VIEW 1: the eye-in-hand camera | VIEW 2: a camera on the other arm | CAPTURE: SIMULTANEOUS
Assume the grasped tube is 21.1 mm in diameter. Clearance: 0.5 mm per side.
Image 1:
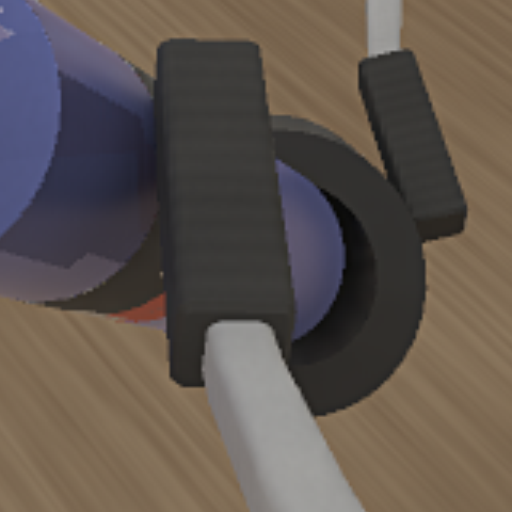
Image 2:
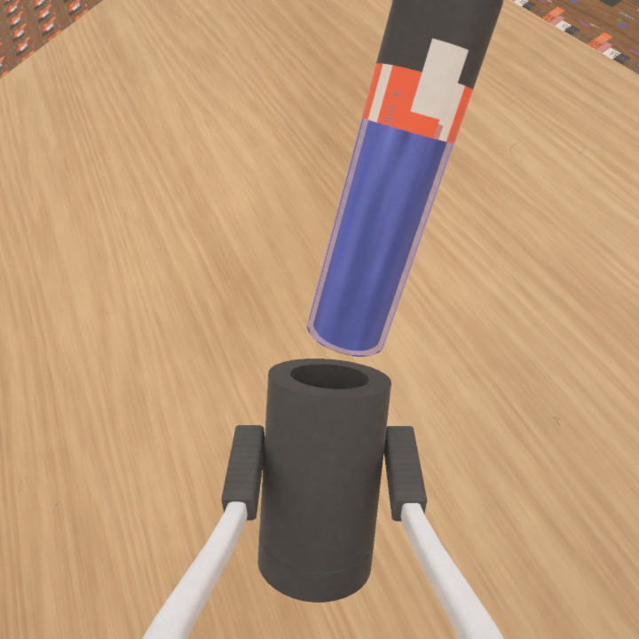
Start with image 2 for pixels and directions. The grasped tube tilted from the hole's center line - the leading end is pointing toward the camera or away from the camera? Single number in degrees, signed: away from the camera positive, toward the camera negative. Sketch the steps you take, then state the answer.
If it were straight, the grasped tube would be seen about 77° from end-on
It's seen about 65° from end-on
Its tail end leans 77 - 65 = 12° toward the camera, so its leading end points away from the camera
=> 12
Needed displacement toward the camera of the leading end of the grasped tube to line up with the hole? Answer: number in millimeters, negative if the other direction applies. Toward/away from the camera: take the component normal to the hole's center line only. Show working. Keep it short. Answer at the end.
Leading end at (344, 337), hole at (329, 375)
Gap along the axis ≈ 12.1 mm
Pushed straight in, it lands at (340, 381)
Its miss has a component of 4.5 px toward the camera
Scale that way ≈ 1.12 px/mm
Offset = 4.5 / 1.12 = 4.0 mm
=> -4.0
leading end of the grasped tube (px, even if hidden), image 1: (256, 253)
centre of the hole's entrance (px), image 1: (287, 271)
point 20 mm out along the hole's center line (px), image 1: (291, 292)
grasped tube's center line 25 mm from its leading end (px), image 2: (371, 249)
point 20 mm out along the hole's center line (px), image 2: (335, 304)
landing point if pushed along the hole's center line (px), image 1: (256, 242)
